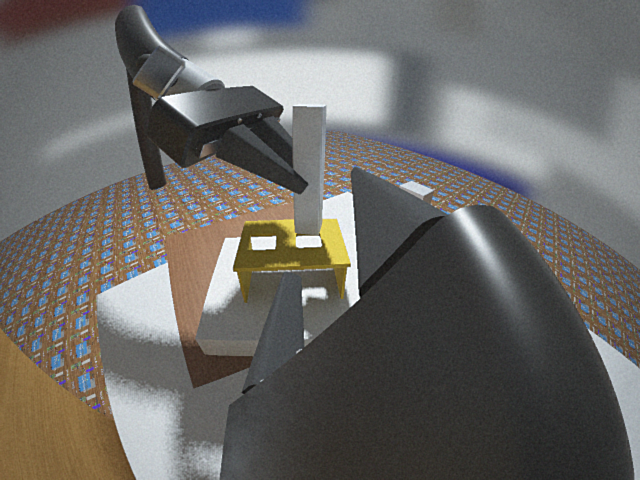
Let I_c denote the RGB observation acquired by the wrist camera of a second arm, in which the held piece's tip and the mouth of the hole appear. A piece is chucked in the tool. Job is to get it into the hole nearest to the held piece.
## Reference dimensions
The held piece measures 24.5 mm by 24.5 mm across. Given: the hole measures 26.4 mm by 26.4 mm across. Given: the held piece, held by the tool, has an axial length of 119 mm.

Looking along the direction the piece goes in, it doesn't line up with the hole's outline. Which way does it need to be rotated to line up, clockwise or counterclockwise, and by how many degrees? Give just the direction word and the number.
counterclockwise 15.1
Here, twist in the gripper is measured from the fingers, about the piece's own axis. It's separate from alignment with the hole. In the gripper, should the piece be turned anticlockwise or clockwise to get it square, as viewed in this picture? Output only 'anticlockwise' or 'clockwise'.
clockwise
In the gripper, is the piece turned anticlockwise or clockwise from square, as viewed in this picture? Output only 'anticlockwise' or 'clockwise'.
anticlockwise
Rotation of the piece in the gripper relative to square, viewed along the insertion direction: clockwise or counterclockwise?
Counterclockwise
